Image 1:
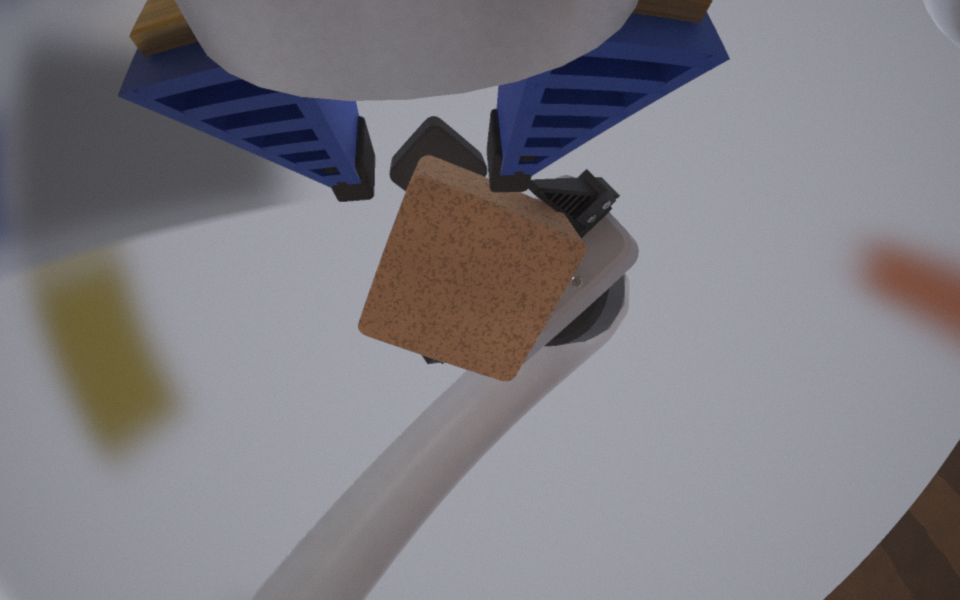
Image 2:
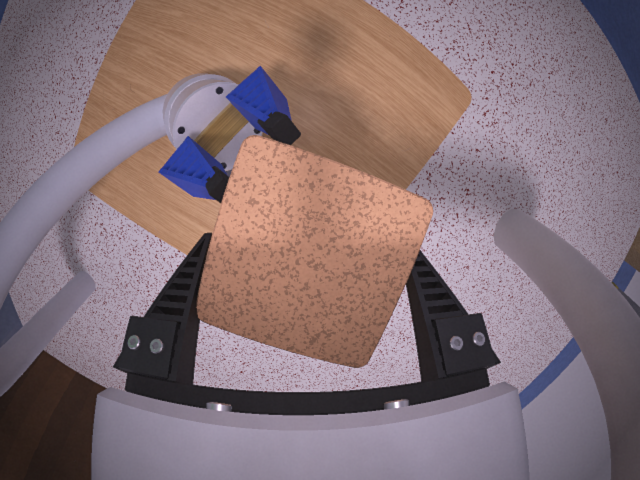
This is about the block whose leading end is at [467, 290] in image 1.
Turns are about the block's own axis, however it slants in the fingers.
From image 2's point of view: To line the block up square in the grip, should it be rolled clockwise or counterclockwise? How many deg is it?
19 degrees counterclockwise
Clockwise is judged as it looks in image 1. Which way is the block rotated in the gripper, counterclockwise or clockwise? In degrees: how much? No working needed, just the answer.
19 degrees counterclockwise
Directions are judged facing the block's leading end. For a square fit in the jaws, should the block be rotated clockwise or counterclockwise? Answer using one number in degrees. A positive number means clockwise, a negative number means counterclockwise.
19
